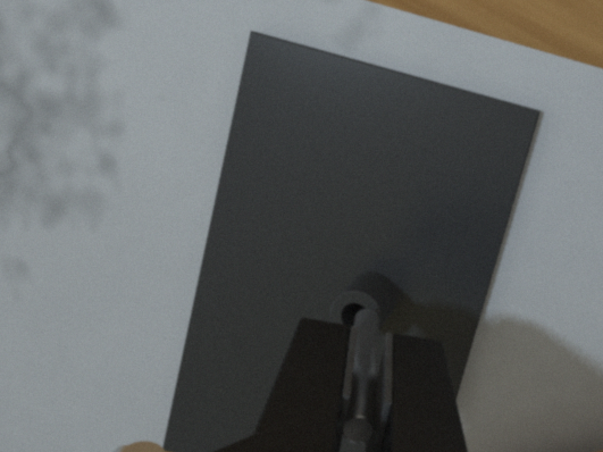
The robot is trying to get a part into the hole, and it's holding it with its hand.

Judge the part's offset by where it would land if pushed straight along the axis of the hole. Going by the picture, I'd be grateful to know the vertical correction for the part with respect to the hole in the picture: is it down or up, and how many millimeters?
Down, 1 mm

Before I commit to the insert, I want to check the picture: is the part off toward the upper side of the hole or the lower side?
It's off toward the upper side in the picture.

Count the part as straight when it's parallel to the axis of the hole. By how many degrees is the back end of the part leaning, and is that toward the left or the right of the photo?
14°, toward the right.

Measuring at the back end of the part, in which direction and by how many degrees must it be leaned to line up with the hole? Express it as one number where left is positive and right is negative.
+14°

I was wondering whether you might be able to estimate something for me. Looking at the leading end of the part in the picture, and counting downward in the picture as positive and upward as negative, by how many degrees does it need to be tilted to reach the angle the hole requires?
+7°

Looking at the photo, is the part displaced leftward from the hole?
No

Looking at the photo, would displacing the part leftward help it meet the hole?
Yes

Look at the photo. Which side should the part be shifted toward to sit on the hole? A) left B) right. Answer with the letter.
A
